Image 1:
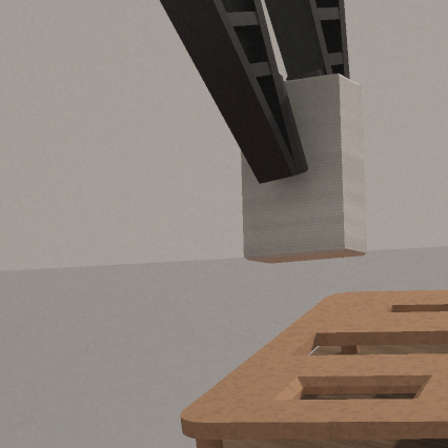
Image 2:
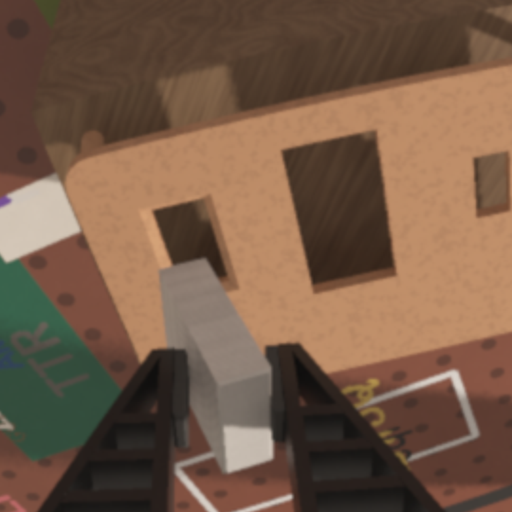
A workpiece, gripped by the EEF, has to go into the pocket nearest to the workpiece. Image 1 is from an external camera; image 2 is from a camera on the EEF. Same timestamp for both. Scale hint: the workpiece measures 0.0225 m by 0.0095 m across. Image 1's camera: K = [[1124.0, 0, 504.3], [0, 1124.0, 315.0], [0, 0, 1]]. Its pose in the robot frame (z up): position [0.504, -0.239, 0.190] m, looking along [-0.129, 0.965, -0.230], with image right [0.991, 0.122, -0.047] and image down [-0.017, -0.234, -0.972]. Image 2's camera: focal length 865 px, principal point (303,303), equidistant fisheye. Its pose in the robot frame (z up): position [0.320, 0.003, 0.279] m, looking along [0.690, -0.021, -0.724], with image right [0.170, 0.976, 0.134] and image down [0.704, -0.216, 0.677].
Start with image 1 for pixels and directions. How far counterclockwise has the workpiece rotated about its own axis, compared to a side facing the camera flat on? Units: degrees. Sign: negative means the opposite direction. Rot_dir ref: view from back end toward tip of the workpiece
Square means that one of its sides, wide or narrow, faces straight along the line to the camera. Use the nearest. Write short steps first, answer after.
Across its tip, its midline runs from (259,261) to (353,253)
Square to the camera, that would run from (250,259) to (359,256)
So it's rolled about 30° clockwise
Answer: -30
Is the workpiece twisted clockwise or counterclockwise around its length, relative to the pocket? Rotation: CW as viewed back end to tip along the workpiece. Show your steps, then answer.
Across its tip, its midline runs from (259,261) to (353,253)
Matched to the pocket, that would run from (254,260) to (357,254)
So it's rolled about 12° clockwise
Answer: clockwise
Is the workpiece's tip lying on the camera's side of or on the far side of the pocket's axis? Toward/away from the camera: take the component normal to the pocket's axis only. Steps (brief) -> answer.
Image 1: tip at (305,257), pocket at (354,387)
Image 2: tip at (185,308), pocket at (191,251)
Let g be the gap along the axis, d the offset away from image 1's camera, and s the offset to the right in image 1
s ≈ -7.6 mm
In image 1 it looks 26.6 mm out along the axis: 0.96 g + 0.28 d = 26.6
In image 2 it looks -1.9 mm across the axis (right is positive): 0.88 d + 0.48 s = -1.9
Solving: g = 27.1 mm, d = 2.0 mm
Answer: far side
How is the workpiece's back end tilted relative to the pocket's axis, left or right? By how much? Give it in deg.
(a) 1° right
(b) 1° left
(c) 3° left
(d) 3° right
d
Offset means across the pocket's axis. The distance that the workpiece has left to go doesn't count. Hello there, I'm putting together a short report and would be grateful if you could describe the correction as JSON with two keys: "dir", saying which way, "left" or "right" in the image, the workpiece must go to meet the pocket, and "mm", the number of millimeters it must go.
{"dir": "right", "mm": 7.6}
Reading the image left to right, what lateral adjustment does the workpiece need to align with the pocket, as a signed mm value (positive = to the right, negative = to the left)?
+7.6 mm
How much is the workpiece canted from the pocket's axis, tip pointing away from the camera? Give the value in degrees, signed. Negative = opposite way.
-16
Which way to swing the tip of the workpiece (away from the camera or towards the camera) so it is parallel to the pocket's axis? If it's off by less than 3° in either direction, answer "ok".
away
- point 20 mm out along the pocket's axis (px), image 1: (346,291)
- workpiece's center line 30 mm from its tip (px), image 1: (301,109)
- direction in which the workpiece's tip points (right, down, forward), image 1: [0.04, 1.00, -0.06]
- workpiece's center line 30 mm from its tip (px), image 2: (237,406)
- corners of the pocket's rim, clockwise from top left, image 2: (150,214), (203,202), (229,285), (180,296)
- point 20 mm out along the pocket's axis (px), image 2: (194,310)
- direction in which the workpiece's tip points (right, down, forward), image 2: [-0.40, -0.57, 0.72]
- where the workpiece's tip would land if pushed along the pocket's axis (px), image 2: (181,225)
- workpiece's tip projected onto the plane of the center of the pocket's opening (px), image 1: (317,387)
